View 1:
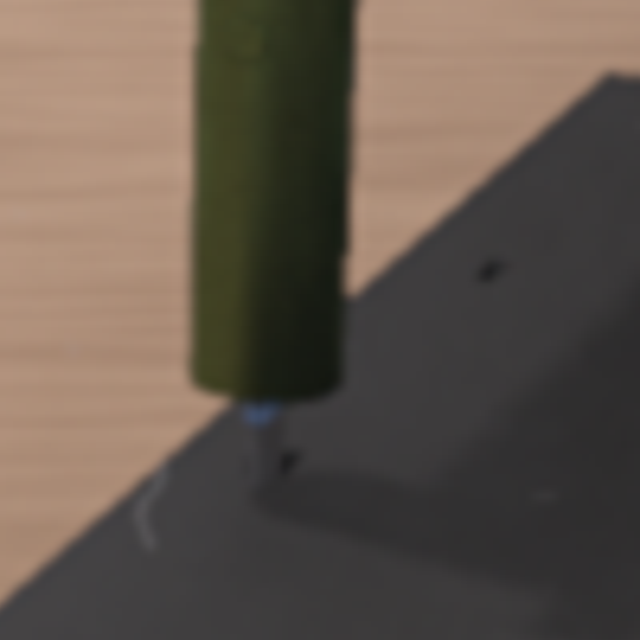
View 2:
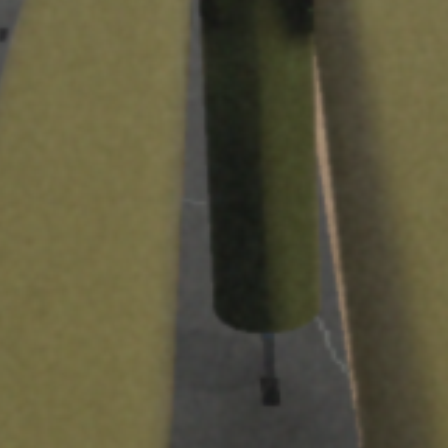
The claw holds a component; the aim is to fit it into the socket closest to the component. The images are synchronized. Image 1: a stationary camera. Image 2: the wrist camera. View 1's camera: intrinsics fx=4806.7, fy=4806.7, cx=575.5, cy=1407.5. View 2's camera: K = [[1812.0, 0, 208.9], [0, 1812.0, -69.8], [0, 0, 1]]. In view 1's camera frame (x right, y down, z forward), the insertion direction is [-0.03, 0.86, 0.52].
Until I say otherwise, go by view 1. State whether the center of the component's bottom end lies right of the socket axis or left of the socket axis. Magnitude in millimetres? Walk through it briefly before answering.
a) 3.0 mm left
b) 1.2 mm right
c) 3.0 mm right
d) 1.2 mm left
Tip at x=263, y=478, socket at x=283, y=463
Gap along the axis ≈ 0.2 mm
Pushed straight in, it lands at x=263, y=480
Its miss has a component of 20.0 px left
Scale that way ≈ 16.48 px/mm
Offset = 20.0 / 16.48 = 1.2 mm
So: d
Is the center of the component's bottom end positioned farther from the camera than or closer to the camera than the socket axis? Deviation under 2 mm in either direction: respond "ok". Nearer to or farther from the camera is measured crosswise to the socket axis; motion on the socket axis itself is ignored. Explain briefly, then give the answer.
View 1: tip at x=263, y=478, socket at x=283, y=463
View 2: tip at x=269, y=368, socket at x=270, y=391
Let g be the gap along the axis, d the offset away from view 1's camera, and s the offset to the right in view 1
s ≈ -1.2 mm
In view 1 it looks -0.9 mm out along the axis: 0.94 g + 0.34 d = -0.9
In view 2 it looks 1.9 mm out along the axis: 0.83 g - 0.51 d - 0.22 s = 1.9
Solving: g = 0.1 mm, d = -3.0 mm
So: Closer
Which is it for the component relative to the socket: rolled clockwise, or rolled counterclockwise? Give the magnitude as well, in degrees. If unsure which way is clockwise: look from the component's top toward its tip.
Clockwise, 1 deg
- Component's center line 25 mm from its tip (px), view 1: x=275, y=67
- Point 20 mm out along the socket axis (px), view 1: x=280, y=138
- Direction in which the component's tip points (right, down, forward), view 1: [-0.06, 0.85, 0.53]
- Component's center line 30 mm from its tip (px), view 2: x=257, y=51
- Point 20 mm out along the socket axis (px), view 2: x=272, y=181
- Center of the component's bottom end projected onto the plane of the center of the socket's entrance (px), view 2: x=269, y=369
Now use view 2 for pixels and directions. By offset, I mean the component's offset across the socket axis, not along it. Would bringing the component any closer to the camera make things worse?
No
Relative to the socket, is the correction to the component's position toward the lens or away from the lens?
Toward the lens
